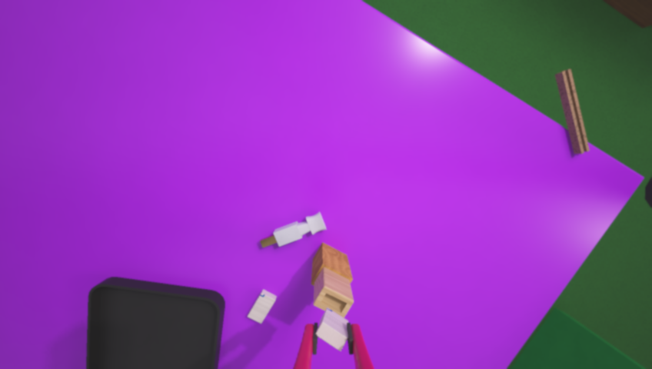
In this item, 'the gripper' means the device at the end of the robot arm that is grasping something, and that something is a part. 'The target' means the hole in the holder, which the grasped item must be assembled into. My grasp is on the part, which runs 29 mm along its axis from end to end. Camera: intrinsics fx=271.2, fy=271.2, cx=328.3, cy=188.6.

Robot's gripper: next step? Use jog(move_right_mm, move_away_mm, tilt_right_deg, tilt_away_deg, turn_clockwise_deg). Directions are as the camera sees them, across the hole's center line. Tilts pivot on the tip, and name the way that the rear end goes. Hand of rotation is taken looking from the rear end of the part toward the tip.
jog(0.1, 1.6, 5, 20, -1)
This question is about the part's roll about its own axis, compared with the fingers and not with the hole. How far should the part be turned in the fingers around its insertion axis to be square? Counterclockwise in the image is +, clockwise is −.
30°
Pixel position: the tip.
[334, 319]
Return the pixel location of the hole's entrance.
[333, 303]
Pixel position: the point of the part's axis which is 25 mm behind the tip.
[331, 334]
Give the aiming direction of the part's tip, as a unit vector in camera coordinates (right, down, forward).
[0.08, 0.17, 0.98]
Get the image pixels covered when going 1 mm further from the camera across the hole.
1.3
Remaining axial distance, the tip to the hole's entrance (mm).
20 mm
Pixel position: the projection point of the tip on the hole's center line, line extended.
[335, 321]
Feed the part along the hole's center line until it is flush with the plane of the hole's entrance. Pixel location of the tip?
[333, 301]
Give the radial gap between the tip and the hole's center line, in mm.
2 mm
